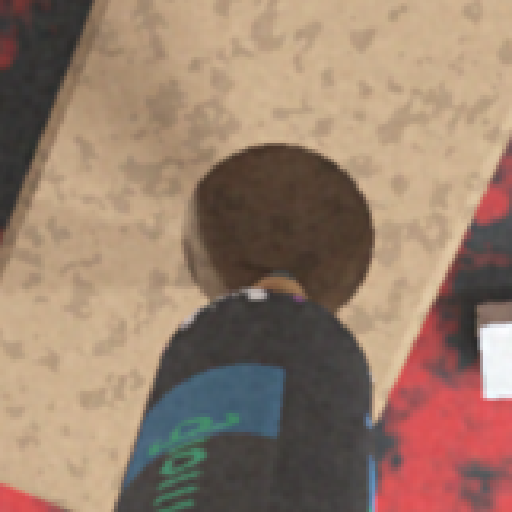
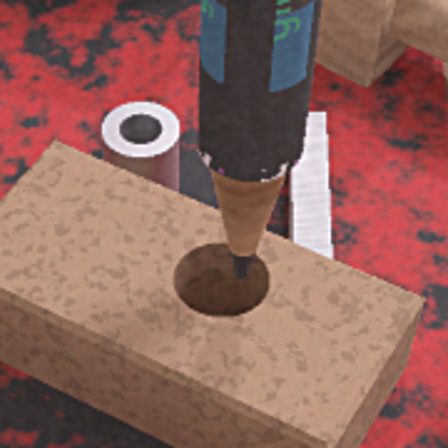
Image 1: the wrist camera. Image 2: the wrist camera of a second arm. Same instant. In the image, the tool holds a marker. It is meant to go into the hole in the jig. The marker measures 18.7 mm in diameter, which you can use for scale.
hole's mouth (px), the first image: (278,238)
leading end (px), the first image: (281,278)
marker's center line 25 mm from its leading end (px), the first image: (269,357)
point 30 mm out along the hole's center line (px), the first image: (263,329)
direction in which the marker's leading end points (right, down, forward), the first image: [0.00, -0.35, 0.94]
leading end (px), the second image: (240,275)
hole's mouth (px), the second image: (221,279)
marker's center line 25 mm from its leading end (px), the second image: (247,185)
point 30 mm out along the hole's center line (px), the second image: (227,169)
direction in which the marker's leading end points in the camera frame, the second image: [0.01, 0.53, 0.85]
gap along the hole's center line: 1.3 mm
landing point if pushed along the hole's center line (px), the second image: (240,279)
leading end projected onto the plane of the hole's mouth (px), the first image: (281,274)

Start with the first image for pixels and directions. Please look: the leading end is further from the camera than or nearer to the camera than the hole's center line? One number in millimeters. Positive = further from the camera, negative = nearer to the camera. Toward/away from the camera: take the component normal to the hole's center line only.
3.7

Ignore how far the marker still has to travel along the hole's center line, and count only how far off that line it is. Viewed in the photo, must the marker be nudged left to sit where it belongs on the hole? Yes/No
Yes

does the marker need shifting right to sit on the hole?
no

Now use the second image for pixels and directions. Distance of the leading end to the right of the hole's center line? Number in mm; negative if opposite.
3.8
